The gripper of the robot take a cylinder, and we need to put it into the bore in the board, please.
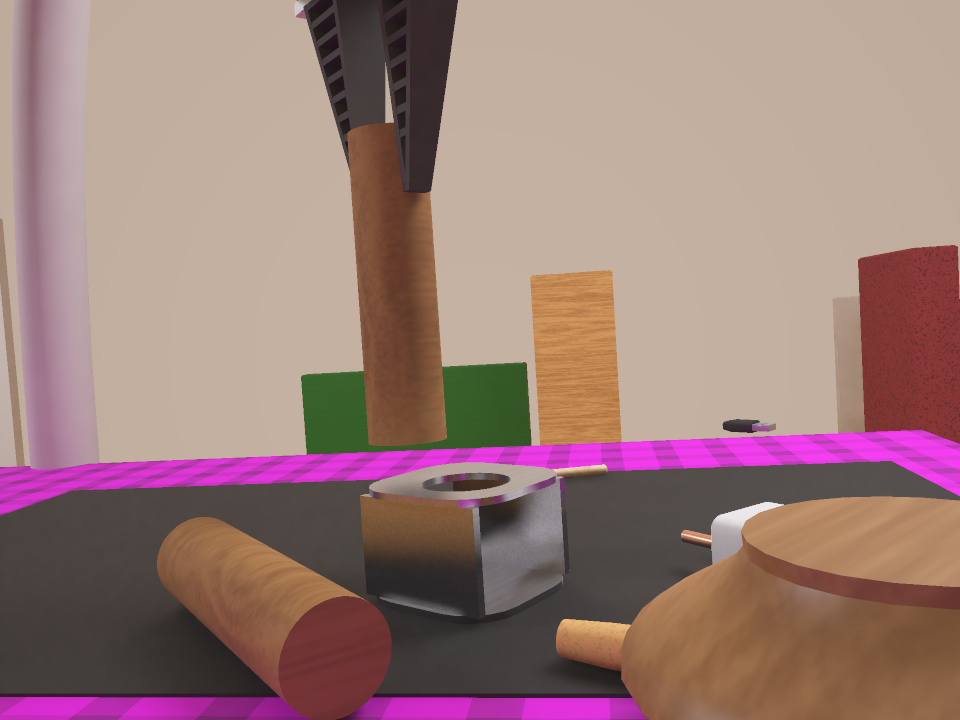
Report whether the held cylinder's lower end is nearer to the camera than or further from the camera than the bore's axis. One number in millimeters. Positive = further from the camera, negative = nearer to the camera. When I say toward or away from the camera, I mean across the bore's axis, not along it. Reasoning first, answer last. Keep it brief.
Lower end at (407, 440), bore at (465, 481)
Gap along the axis ≈ 10.3 mm
Pushed straight in, it lands at (409, 467)
Its miss has a component of 18.1 px further from the camera
Scale that way ≈ 0.52 px/mm
Offset = 18.1 / 0.52 = 34.8 mm
Answer: 34.8
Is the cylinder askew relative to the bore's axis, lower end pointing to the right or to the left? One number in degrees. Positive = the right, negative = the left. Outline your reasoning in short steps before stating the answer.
Lower end at (407, 440)
50 mm back along its center line: (398, 308)
If it were straight, that would be at (398, 308)
The difference has a component of 0.2 px to the left
At about 2.68 px/mm, that's 0.2 / 2.68 = 0.1 mm
Its rear end leans asin(0.1 / 50) = 0° that way
Answer: 0
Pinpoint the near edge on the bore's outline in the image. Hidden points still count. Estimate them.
(467, 491)
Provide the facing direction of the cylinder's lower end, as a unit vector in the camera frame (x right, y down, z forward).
[0.07, 1.00, 0.02]
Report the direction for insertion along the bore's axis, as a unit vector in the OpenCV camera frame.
[0.06, 1.00, 0.05]
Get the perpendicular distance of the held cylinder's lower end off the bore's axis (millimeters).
39.7
